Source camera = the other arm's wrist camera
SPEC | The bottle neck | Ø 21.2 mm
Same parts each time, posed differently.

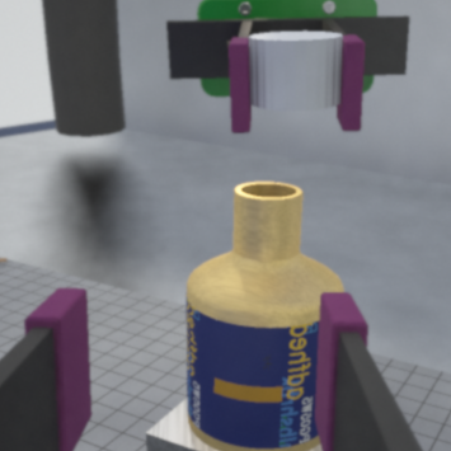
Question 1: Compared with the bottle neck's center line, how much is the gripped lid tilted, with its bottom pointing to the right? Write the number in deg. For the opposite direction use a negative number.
3

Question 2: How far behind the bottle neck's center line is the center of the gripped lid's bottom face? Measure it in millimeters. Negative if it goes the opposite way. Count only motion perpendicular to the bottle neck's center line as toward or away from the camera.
0

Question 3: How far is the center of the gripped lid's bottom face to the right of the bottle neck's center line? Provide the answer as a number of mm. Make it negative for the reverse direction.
7

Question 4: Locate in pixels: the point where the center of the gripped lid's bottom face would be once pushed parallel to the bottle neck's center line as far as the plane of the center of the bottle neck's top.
[290, 190]

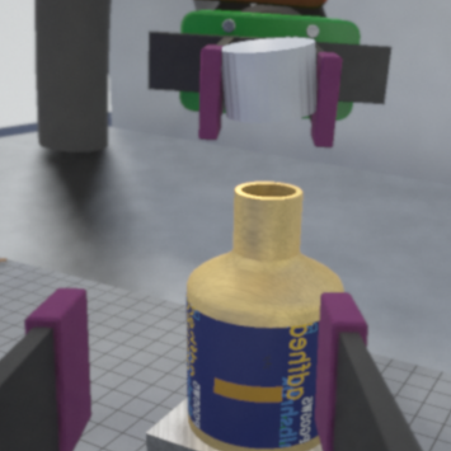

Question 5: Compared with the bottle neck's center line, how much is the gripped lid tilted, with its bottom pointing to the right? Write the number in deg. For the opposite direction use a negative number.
6

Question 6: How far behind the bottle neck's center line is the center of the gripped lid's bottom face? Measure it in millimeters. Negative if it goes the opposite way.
-4

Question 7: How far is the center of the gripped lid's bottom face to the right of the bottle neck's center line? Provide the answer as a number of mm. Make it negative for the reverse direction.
0

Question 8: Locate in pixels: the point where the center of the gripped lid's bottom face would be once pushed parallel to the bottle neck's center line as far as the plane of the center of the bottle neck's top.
[268, 193]

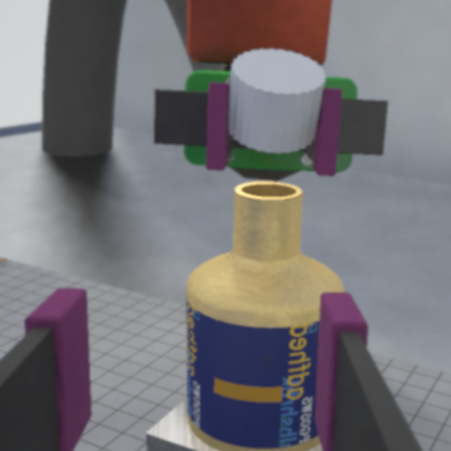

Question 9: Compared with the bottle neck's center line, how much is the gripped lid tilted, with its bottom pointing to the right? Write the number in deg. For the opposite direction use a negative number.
-5

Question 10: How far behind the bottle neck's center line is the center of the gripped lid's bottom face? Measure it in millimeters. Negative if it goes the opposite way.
0

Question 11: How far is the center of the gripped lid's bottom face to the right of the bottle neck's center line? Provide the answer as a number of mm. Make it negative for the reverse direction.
0

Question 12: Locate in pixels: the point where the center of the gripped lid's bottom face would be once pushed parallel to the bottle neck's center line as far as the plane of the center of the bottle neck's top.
[268, 190]

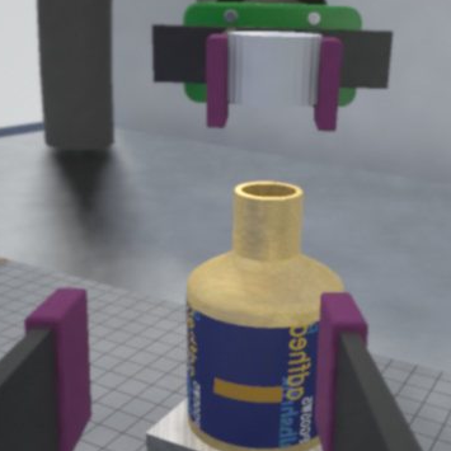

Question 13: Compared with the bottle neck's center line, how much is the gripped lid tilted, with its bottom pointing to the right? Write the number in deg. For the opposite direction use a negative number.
0

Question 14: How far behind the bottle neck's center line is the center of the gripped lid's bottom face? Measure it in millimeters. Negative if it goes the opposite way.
0

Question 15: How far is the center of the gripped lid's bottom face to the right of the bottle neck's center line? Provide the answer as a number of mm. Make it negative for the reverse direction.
0

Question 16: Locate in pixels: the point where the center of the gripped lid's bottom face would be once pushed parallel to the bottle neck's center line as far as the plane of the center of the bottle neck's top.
[268, 190]

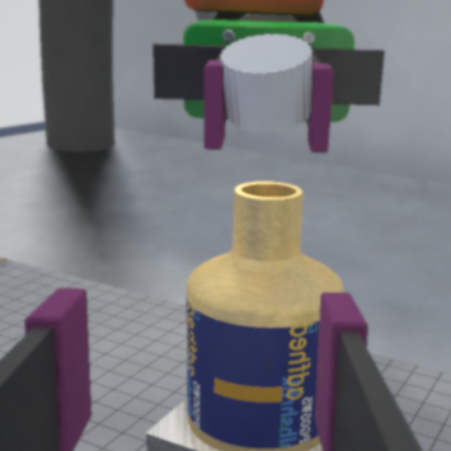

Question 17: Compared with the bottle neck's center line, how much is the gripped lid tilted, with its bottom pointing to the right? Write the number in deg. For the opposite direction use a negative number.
5

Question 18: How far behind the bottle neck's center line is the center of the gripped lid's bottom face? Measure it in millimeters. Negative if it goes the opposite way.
10

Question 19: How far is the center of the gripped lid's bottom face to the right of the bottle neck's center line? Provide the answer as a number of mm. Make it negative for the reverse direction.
-1

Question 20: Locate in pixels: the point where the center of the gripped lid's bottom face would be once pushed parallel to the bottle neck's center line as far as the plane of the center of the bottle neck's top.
[266, 182]

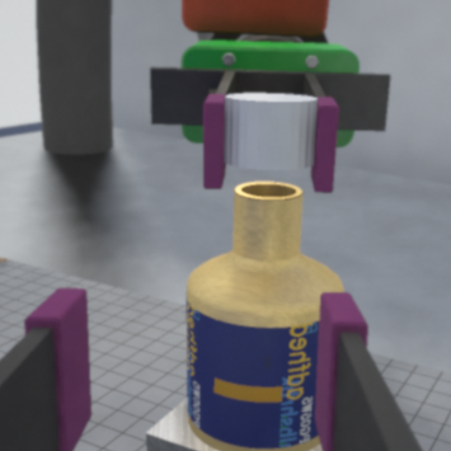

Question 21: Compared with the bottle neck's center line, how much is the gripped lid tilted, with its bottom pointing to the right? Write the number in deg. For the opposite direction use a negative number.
0

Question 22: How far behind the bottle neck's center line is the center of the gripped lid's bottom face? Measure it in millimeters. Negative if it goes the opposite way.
-6

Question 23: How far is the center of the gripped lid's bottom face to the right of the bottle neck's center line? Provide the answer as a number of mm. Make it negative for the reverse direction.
0

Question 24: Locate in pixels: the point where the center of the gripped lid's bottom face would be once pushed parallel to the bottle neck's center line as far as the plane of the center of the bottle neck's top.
[267, 195]

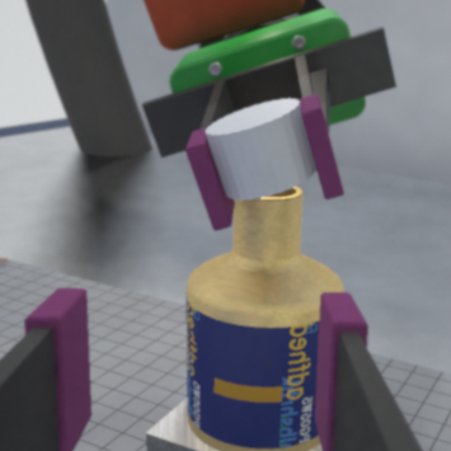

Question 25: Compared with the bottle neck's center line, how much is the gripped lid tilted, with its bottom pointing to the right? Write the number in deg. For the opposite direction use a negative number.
19

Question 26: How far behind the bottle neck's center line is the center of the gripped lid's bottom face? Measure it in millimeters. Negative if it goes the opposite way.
-18

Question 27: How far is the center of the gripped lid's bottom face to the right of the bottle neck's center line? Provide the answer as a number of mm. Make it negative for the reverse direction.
1

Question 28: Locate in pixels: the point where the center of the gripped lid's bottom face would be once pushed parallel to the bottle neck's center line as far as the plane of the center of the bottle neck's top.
[270, 206]

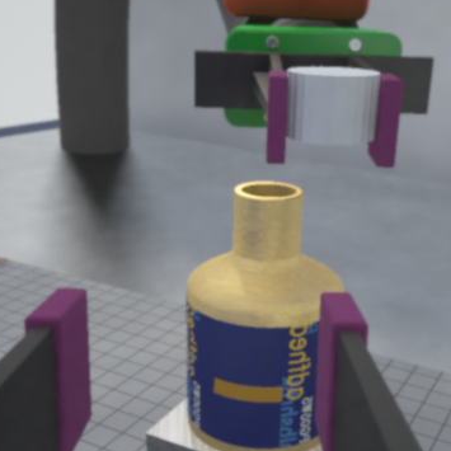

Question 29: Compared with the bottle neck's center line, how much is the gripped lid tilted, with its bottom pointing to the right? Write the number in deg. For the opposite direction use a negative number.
0

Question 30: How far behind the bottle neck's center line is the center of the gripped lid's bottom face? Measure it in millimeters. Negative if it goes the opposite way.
0

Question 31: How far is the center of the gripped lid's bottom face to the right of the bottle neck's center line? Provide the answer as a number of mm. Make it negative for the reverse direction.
17

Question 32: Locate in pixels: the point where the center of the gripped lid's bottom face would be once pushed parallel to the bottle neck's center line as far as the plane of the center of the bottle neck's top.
[325, 192]
